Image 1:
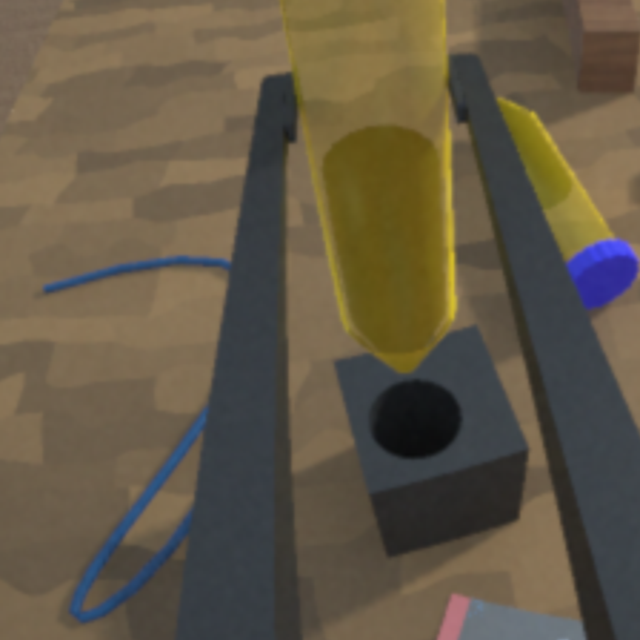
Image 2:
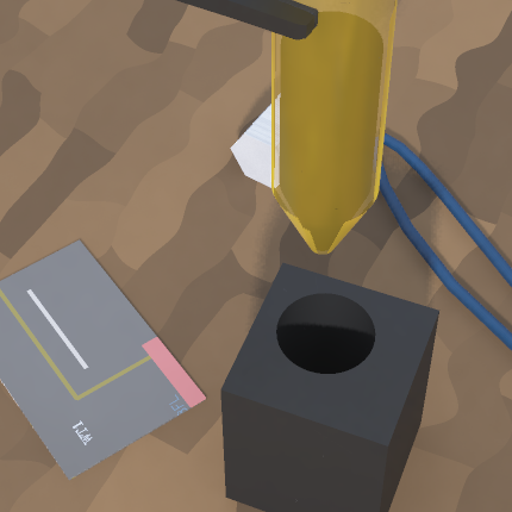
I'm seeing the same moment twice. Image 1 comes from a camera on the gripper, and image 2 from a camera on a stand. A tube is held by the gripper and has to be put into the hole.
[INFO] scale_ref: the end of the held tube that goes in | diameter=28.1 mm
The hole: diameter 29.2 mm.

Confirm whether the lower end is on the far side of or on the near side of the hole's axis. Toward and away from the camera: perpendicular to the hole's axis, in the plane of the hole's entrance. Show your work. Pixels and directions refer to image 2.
Image 2: lower end at [322, 244], hole at [325, 332]
Image 1: lower end at [404, 362], hole at [415, 418]
Let g be the gap along the axis, d the offset away from image 2's camera, and s the offset to the right in image 2
s ≈ -2.4 mm
In image 2 it looks 24.0 mm out along the axis: 0.58 g + 0.81 d = 24.0
In image 1 it looks 15.5 mm out along the axis: 0.48 g - 0.4 d + 0.78 s = 15.5
Solving: g = 38.1 mm, d = 2.3 mm
Final answer: Far side
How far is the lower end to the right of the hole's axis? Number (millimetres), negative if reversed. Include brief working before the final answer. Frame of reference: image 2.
Lower end at [322, 244], hole at [325, 332]
Gap along the axis ≈ 38.1 mm
Pushed straight in, it lands at [318, 326]
Its miss has a component of 8.0 px left
Scale that way ≈ 3.4 px/mm
Offset = 8.0 / 3.4 = 2.4 mm
Final answer: -2.4
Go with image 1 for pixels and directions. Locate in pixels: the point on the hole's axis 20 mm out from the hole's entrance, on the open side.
[411, 386]
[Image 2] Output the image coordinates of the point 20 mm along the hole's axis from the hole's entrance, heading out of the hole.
[328, 291]
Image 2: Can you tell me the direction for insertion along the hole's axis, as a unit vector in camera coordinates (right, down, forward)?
[0.03, 0.66, 0.75]
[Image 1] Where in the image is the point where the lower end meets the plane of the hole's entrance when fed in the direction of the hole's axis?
[413, 427]
